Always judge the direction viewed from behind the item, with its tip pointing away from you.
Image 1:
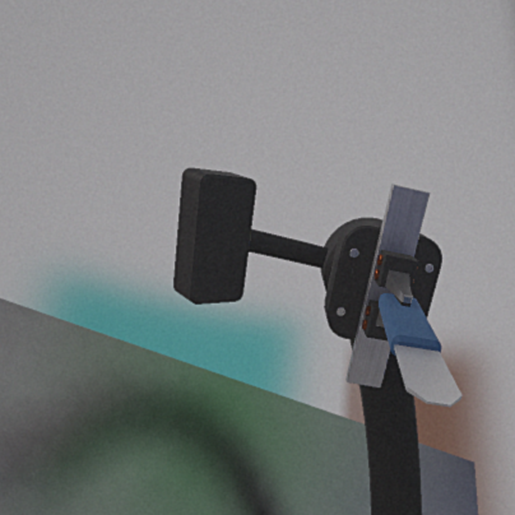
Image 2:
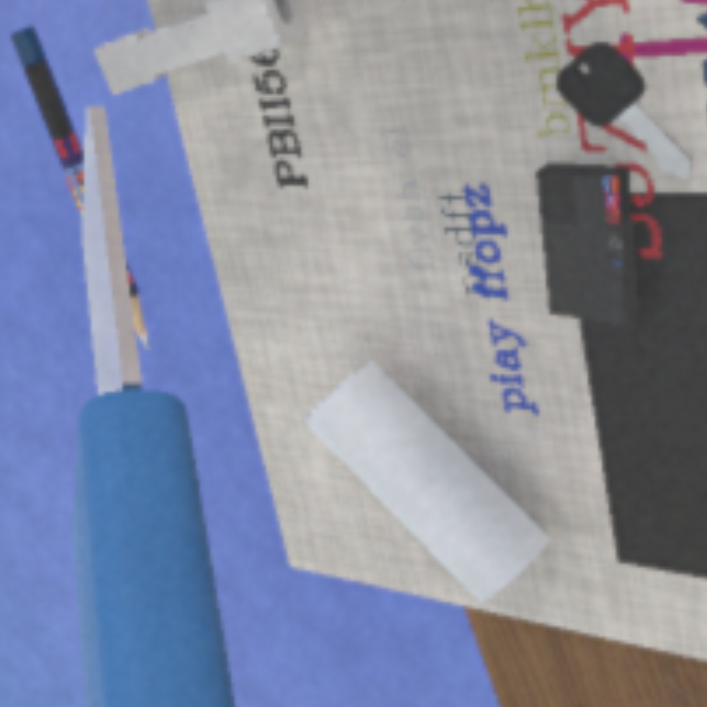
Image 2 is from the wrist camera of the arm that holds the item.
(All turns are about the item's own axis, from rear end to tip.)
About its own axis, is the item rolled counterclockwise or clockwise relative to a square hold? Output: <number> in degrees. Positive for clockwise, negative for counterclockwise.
3
